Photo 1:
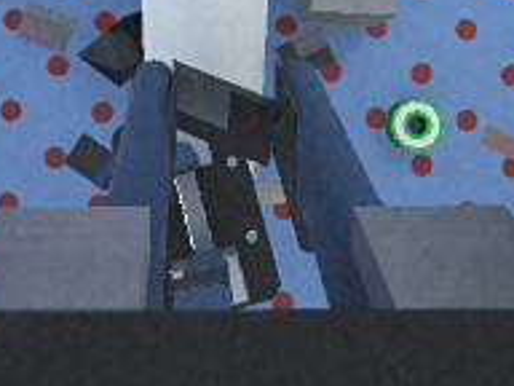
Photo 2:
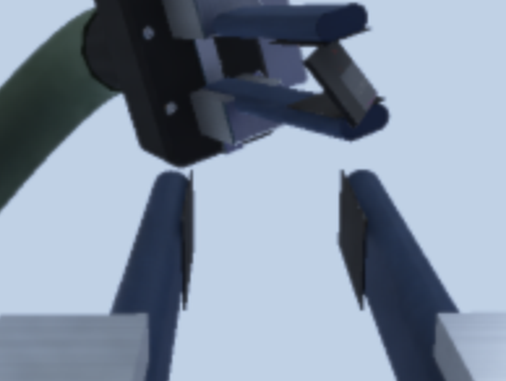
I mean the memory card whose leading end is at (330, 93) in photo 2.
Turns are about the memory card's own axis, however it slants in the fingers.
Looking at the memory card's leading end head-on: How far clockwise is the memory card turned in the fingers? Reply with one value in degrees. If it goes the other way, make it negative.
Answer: -24.8

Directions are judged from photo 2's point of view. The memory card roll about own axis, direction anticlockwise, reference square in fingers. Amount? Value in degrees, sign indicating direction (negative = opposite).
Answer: 24.8

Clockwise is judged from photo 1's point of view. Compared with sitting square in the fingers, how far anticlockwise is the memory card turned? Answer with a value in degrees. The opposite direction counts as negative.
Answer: -24.8

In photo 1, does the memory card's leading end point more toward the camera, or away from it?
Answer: Away

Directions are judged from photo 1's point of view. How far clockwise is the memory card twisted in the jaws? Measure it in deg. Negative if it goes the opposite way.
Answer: 24.8
